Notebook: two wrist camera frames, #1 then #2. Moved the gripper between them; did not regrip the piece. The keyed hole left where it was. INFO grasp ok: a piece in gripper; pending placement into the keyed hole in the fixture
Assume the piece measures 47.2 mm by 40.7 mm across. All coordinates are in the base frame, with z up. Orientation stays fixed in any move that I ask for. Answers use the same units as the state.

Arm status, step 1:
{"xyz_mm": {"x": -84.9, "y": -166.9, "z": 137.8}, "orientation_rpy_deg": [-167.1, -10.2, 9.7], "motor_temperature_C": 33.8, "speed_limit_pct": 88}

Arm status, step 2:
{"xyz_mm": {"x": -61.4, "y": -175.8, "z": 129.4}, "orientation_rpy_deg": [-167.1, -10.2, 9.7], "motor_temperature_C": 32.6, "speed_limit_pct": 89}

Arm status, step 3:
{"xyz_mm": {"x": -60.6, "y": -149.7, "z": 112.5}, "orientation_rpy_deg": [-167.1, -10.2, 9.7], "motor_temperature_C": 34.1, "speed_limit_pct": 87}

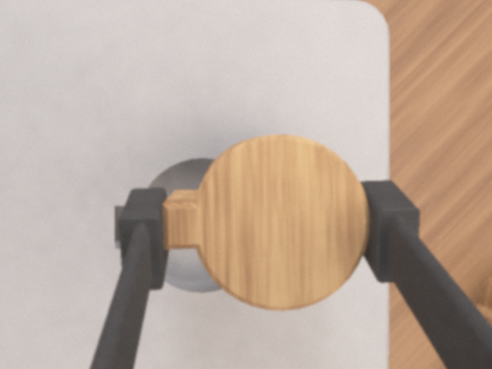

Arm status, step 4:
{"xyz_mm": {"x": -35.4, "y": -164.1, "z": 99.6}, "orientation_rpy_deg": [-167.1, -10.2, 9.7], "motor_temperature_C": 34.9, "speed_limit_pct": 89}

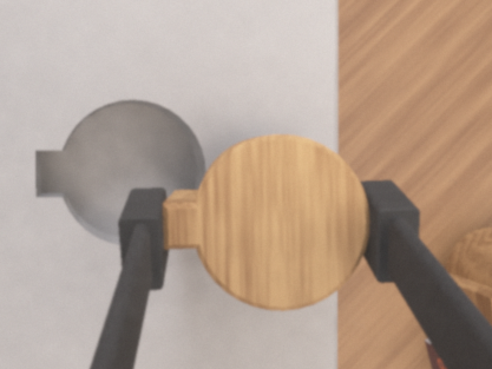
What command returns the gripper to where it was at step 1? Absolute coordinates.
{"x": -84.9, "y": -166.9, "z": 137.8}

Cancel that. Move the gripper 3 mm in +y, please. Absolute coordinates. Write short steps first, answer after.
Now at {"x": -35.4, "y": -164.1, "z": 99.6}
Move by {"x": 0.0, "y": 3.0, "z": 0.0}
x: -35.4 + 0.0 = -35.4
y: -164.1 + 3.0 = -161.1
z: 99.6 + 0.0 = 99.6
Answer: {"x": -35.4, "y": -161.1, "z": 99.6}

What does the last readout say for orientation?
[-167.1, -10.2, 9.7]
